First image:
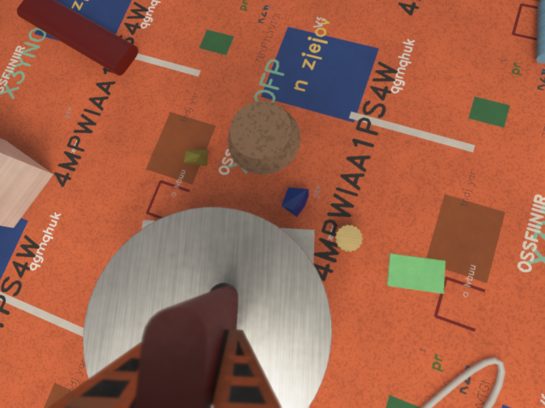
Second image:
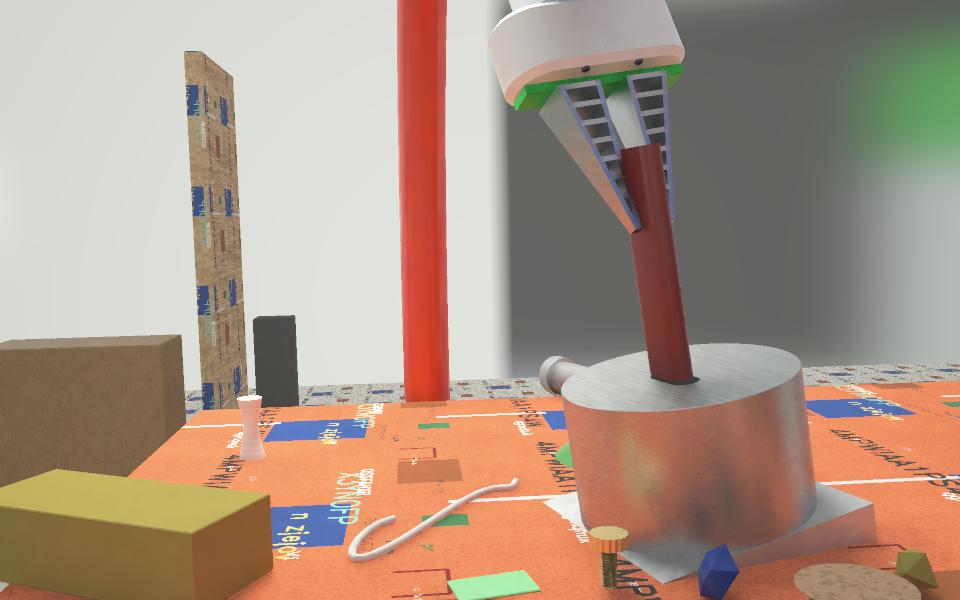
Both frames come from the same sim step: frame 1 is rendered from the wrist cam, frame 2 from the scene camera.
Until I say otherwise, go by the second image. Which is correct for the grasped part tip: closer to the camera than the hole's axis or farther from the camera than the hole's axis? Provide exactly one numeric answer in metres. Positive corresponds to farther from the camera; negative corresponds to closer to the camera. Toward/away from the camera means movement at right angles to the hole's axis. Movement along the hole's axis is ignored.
-0.0010
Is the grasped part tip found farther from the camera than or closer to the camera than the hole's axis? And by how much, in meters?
closer, 0.0010 m
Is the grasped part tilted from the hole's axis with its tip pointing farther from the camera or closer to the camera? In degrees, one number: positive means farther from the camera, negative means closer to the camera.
0
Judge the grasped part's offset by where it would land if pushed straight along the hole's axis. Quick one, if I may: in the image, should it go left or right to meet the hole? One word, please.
right
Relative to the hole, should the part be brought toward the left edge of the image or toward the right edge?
It should be brought toward the right edge.
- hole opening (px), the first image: (221, 315)
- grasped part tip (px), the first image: (224, 316)
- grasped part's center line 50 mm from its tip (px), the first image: (214, 329)
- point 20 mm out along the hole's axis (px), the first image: (218, 319)
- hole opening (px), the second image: (674, 378)
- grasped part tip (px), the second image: (671, 375)
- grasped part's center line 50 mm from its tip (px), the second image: (658, 288)
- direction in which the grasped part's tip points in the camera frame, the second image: [0.17, 0.98, 0.14]
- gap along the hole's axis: 0.0021 m
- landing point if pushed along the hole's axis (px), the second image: (672, 378)
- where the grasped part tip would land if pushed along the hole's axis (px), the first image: (225, 315)
